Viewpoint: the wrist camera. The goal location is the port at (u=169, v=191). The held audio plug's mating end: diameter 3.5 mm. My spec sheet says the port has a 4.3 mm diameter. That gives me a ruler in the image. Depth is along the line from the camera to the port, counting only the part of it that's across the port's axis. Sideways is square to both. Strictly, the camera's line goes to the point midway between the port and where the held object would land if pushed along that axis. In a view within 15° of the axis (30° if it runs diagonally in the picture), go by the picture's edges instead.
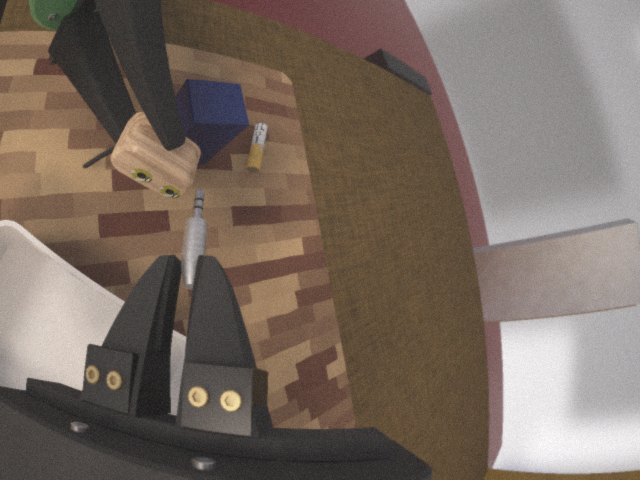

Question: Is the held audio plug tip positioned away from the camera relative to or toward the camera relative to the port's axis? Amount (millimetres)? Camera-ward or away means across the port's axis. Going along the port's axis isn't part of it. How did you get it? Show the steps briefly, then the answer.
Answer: Tip at (200, 191), port at (169, 191)
Gap along the axis ≈ 6.9 mm
Pushed straight in, it lands at (203, 176)
Its miss has a component of 24.1 px toward the camera
Scale that way ≈ 1.37 px/mm
Offset = 24.1 / 1.37 = 17.6 mm
Final answer: Toward, 17.6 mm

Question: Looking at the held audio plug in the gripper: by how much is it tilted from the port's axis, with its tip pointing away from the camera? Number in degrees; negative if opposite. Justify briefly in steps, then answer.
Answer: If it were straight, the held audio plug would be seen about 58° from end-on
It's seen about 52° from end-on
Its tail end leans 58 - 52 = 6° toward the camera, so its tip points away from the camera
Final answer: 6

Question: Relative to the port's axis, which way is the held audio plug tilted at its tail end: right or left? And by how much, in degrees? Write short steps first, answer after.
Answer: Tip at (200, 191)
30 mm back along its center line: (192, 266)
If it were straight, that would be at (183, 268)
The difference has a component of 7.9 px right
At about 3.04 px/mm, that's 7.9 / 3.04 = 2.6 mm
Its tail end leans asin(2.6 / 30) = 5° that way, so its tip points left
Final answer: Right, 5°

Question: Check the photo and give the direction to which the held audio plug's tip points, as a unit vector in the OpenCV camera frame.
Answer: [-0.12, -0.88, 0.47]

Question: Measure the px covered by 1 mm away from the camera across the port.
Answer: 1.2

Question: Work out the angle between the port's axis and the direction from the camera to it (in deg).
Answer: 59°

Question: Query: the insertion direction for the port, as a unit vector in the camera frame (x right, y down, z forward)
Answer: [0.00, -0.90, 0.44]
